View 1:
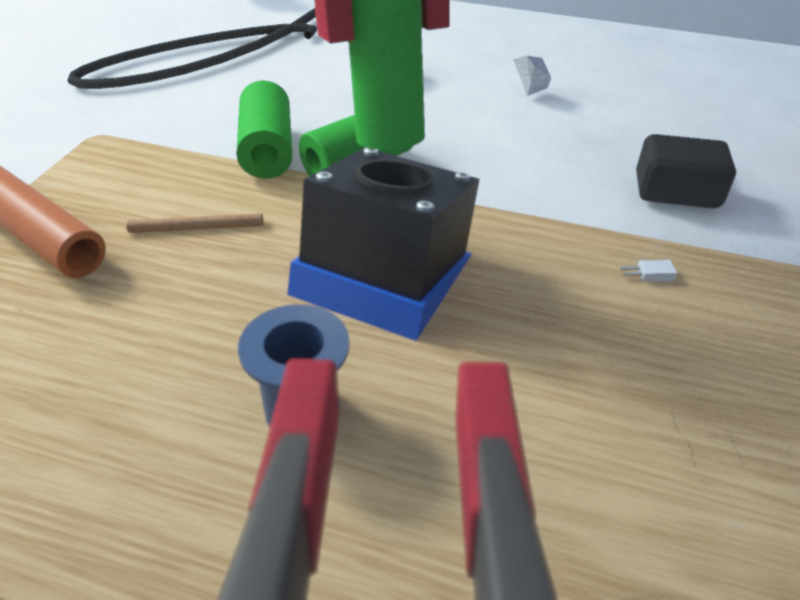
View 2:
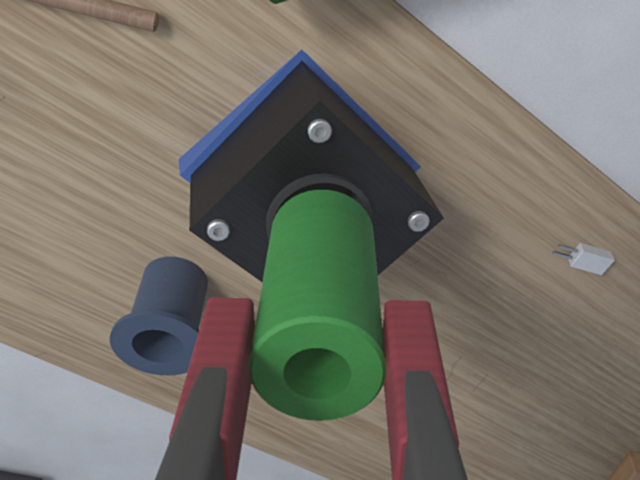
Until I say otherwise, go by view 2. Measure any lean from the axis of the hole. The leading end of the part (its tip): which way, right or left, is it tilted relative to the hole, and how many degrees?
Right, 9.5°

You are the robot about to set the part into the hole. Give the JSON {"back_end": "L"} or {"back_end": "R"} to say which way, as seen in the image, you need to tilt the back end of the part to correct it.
{"back_end": "R"}

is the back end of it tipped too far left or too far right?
left

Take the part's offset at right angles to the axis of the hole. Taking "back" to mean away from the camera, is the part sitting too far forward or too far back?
too far forward

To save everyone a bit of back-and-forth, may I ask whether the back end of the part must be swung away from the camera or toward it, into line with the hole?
Away

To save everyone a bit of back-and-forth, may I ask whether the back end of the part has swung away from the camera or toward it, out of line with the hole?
Toward
